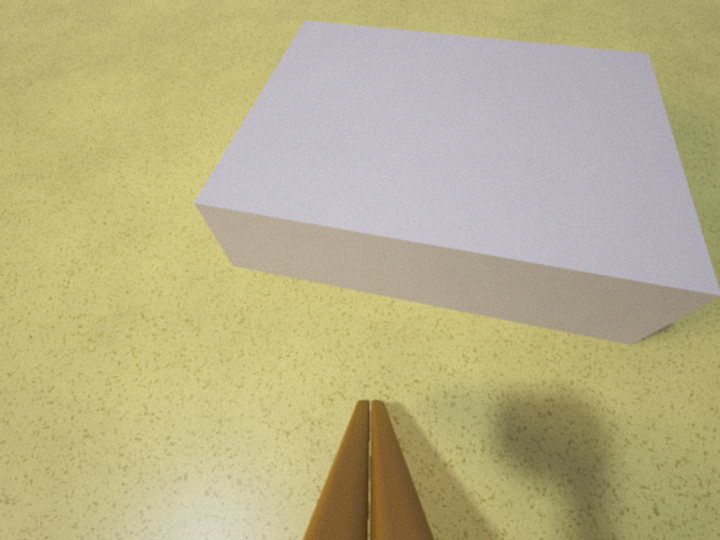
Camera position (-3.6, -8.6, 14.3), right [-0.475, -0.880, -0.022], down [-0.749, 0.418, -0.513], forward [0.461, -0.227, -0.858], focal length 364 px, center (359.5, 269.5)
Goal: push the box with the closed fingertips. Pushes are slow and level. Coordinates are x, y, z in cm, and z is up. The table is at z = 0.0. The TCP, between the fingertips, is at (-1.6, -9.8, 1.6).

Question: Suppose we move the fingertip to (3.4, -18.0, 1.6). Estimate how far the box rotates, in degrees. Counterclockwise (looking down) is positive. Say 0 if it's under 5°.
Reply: 15

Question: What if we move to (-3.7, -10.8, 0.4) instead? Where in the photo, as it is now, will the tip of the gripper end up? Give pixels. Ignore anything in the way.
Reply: (426, 456)
